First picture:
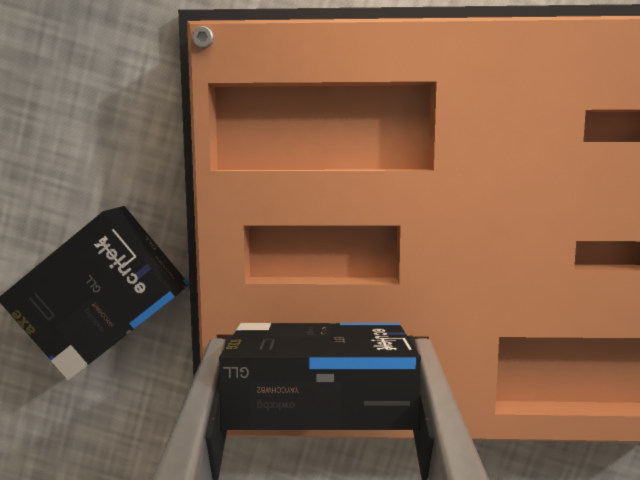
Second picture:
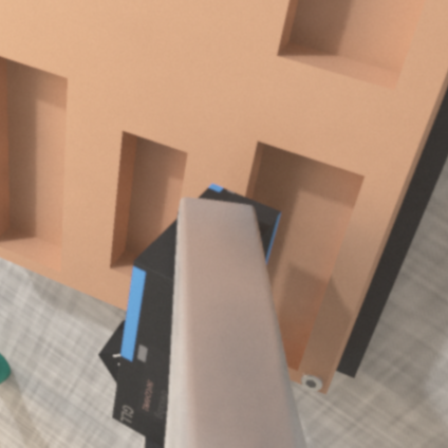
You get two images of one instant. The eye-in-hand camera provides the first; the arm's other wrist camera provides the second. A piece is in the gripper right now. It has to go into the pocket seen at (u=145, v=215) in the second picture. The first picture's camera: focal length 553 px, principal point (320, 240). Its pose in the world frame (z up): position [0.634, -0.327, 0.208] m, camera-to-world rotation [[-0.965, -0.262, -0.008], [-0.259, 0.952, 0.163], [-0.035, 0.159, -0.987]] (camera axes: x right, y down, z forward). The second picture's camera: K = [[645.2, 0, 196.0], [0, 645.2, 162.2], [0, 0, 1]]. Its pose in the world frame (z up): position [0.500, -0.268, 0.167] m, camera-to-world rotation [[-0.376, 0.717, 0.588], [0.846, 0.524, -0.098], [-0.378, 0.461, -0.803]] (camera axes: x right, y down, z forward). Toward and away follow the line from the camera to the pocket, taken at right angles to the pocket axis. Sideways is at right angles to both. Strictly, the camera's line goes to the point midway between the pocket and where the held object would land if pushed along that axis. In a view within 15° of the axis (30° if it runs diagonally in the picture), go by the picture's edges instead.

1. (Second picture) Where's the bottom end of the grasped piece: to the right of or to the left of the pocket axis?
right

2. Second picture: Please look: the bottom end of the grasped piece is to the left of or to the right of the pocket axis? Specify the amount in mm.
right, 28.9 mm

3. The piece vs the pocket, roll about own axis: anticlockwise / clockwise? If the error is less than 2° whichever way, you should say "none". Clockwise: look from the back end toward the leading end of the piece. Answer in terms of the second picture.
none

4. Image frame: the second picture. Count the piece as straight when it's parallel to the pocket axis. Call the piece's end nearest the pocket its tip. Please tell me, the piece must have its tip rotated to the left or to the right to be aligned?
To the left.

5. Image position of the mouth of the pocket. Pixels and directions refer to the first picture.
(321, 255)

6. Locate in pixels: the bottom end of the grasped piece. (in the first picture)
(320, 352)

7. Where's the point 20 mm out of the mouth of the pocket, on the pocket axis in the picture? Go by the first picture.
(319, 267)

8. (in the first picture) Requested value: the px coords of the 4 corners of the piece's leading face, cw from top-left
(240, 323), (399, 323), (398, 381), (241, 381)

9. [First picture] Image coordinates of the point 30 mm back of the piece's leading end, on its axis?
(320, 382)

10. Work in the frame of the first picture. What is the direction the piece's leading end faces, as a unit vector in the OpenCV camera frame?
[0.00, -0.07, 1.00]

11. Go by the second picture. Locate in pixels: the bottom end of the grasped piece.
(228, 273)

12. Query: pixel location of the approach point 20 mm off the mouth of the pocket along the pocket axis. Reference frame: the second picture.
(113, 253)

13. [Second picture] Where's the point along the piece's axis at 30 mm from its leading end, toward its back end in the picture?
(176, 341)

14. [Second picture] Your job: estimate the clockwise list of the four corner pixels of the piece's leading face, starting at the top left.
(212, 182), (281, 211), (241, 354), (183, 325)

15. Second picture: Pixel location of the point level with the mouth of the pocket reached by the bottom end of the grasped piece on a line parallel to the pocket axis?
(240, 252)

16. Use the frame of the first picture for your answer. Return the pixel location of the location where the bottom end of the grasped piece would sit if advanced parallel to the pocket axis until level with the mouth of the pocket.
(321, 341)
